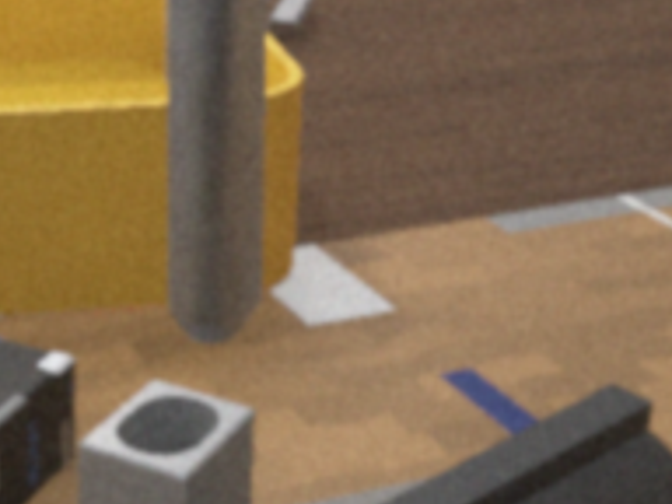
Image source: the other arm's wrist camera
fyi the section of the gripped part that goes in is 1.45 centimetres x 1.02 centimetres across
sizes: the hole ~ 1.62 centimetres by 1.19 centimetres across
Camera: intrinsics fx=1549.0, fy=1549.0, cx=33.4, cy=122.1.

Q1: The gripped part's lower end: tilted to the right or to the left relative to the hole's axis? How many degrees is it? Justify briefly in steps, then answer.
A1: Lower end at (215,329)
30 mm back along its center line: (216,117)
If it were straight, that would be at (221,116)
The difference has a component of 5.3 px to the left
At about 7.93 px/mm, that's 5.3 / 7.93 = 0.7 mm
Its rear end leans asin(0.7 / 30) = 1° that way, so its lower end points to the right
Answer: Right, 1 deg

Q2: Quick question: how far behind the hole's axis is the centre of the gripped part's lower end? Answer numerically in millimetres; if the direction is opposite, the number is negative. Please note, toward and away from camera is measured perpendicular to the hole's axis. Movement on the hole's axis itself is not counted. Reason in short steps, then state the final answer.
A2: Lower end at (215,329), hole at (168,424)
Gap along the axis ≈ 11.7 mm
Pushed straight in, it lands at (213,406)
Its miss has a component of 19.8 px away from the viewer
Scale that way ≈ 3.77 px/mm
Offset = 19.8 / 3.77 = 5.3 mm
Answer: 5.3

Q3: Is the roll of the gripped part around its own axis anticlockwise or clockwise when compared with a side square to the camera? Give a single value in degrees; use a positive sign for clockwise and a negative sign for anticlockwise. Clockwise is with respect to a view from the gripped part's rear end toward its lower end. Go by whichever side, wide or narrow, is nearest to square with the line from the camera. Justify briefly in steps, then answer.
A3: Across its lower end, its midline runs from (195,323) to (235,334)
Square to the camera, that would run from (192,328) to (238,329)
So it's rolled about 30° clockwise
Answer: 30

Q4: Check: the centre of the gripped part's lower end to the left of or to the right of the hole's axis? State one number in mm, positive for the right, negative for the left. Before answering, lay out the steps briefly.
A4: Lower end at (215,329), hole at (168,424)
Gap along the axis ≈ 11.7 mm
Pushed straight in, it lands at (213,406)
Its miss has a component of 44.6 px to the right
Scale that way ≈ 7.47 px/mm
Offset = 44.6 / 7.47 = 6.0 mm
Answer: 6.0

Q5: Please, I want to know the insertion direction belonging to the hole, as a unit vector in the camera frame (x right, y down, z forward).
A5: [0.01, 0.94, 0.33]

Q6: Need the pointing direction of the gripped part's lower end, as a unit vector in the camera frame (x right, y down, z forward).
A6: [0.04, 0.94, 0.34]

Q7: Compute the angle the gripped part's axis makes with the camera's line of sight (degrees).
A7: 63 deg

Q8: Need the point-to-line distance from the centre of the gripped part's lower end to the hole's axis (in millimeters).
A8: 8.0 mm
